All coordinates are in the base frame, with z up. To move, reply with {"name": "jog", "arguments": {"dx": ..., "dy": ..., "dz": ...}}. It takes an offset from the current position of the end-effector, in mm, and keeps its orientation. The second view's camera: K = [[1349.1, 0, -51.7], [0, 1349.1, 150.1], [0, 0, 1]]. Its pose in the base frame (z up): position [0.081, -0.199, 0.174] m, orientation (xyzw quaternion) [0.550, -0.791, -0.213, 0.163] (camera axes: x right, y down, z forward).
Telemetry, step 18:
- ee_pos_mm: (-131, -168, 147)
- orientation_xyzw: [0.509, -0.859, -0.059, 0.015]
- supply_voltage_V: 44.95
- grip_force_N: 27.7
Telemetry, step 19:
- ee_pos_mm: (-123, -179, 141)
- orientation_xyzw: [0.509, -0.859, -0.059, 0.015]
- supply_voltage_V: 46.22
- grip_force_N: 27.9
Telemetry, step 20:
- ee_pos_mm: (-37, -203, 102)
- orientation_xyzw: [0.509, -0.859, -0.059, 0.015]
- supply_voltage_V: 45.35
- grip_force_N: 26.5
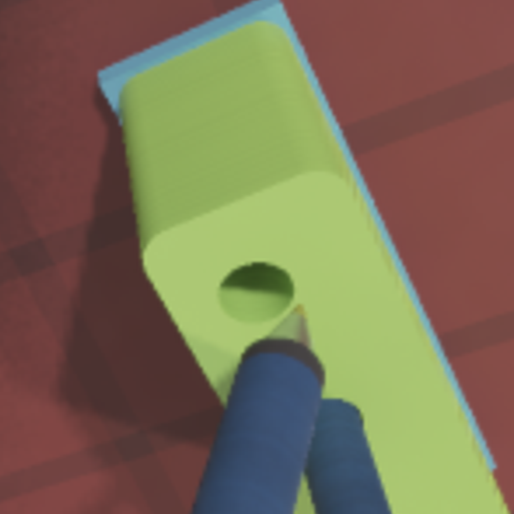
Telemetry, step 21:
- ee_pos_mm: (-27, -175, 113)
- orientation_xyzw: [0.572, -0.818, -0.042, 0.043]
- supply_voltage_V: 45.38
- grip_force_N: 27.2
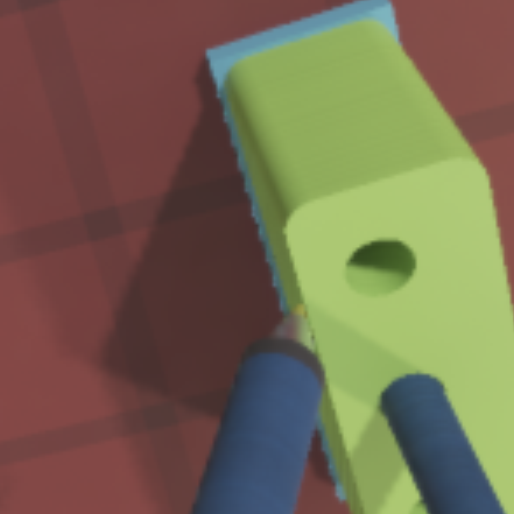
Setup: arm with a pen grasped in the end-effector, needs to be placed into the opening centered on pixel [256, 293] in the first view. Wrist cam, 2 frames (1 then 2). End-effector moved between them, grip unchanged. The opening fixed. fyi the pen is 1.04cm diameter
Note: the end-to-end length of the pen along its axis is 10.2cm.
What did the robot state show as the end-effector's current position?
(-27, -175, 113)
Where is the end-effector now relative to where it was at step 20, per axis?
(10, 28, 11)
